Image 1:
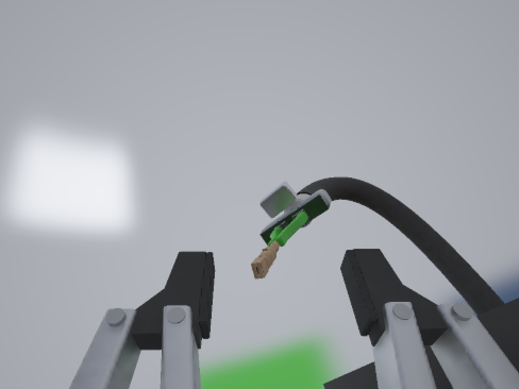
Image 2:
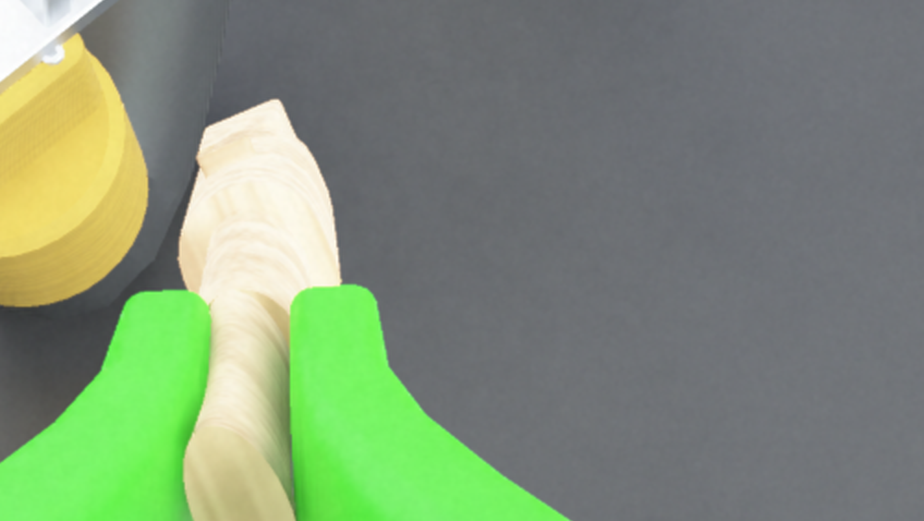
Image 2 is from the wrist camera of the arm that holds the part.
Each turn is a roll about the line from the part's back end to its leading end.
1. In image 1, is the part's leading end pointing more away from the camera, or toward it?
Toward

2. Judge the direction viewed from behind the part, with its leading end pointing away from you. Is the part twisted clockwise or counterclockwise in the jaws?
Counterclockwise
